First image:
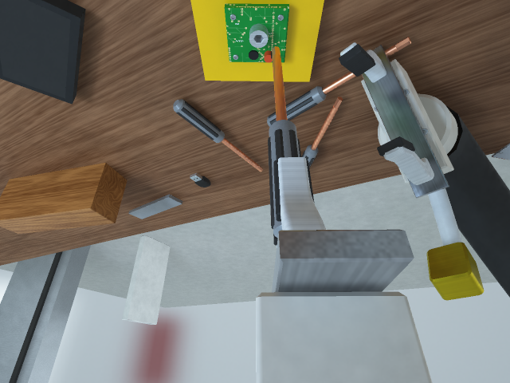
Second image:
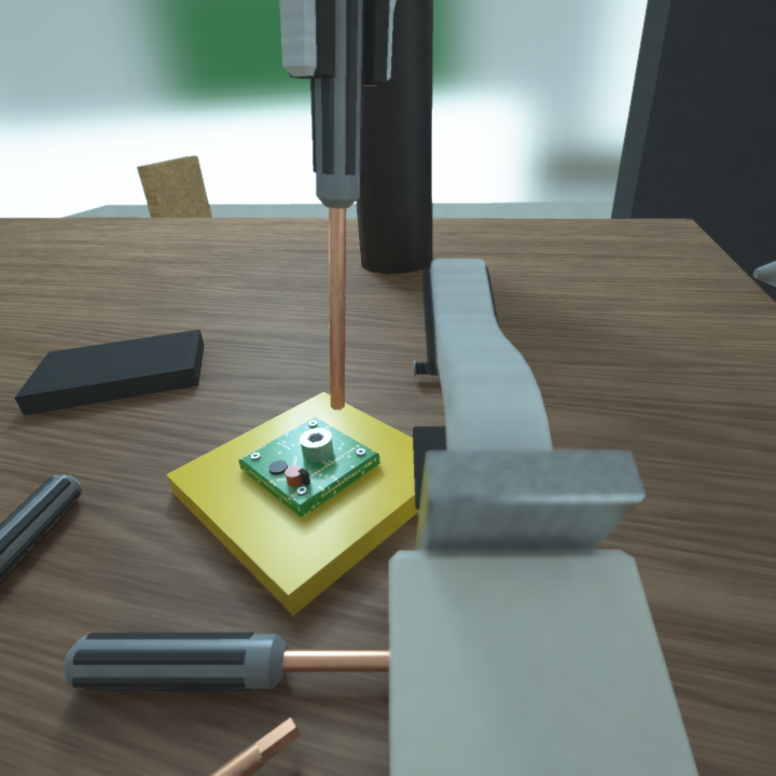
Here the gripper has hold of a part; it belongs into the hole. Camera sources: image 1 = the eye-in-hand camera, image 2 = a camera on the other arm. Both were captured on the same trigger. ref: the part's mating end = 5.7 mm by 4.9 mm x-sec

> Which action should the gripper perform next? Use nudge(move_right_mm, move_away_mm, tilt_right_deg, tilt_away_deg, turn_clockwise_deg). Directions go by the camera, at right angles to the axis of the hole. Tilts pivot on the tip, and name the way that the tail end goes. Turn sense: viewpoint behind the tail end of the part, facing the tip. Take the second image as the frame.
nudge(-10.4, 7.1, -6, -2, -12)

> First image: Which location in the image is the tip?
(275, 49)

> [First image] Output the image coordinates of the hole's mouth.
(258, 39)

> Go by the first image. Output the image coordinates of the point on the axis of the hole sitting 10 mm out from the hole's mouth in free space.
(258, 48)

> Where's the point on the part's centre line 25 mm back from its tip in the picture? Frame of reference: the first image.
(277, 71)

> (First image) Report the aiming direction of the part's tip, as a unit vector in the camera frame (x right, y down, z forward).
[0.00, -0.80, 0.60]

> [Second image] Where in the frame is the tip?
(337, 407)

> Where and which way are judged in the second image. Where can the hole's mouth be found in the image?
(315, 437)

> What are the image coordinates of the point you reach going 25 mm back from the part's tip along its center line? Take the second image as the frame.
(337, 348)

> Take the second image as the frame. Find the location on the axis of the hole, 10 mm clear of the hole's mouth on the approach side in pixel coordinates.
(312, 417)

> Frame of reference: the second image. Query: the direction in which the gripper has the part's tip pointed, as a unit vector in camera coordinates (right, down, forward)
[-0.05, 0.89, 0.46]

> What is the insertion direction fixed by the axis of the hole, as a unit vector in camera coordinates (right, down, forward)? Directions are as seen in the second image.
[0.06, 0.86, 0.51]

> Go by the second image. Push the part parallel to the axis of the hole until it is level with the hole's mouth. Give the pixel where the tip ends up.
(342, 443)

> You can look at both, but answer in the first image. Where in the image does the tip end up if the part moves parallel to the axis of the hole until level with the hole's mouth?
(275, 33)

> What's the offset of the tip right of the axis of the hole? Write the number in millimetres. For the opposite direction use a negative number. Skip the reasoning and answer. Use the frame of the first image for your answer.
11.9
